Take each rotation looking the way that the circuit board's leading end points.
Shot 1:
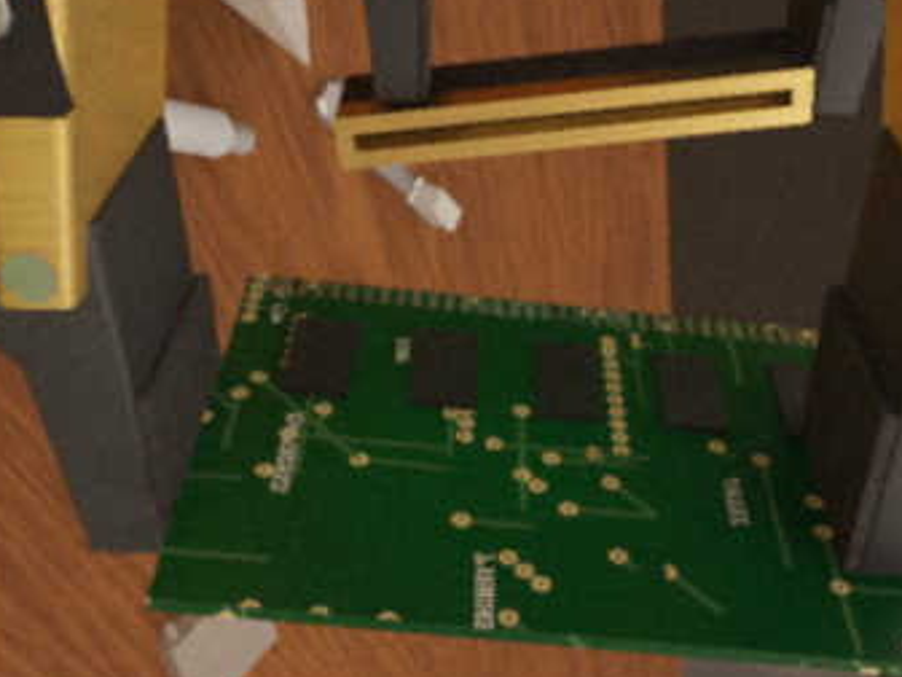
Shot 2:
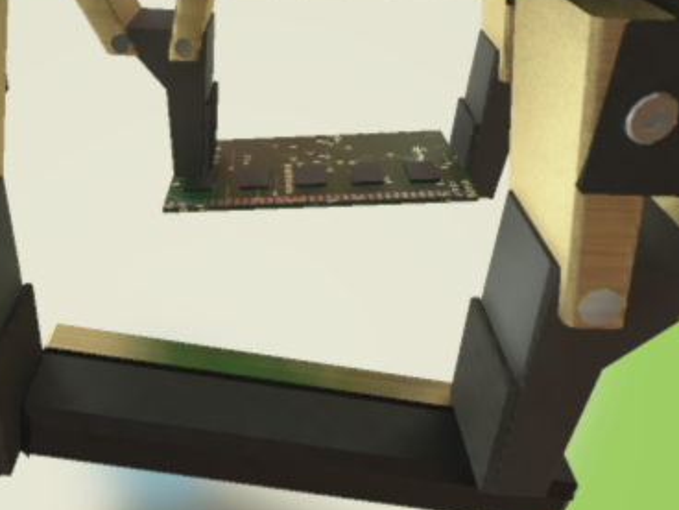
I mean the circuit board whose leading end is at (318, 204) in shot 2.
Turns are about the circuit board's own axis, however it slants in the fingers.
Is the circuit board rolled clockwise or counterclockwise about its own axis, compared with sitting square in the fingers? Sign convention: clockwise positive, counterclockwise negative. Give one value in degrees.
6
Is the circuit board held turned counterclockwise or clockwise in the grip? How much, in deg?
6° clockwise
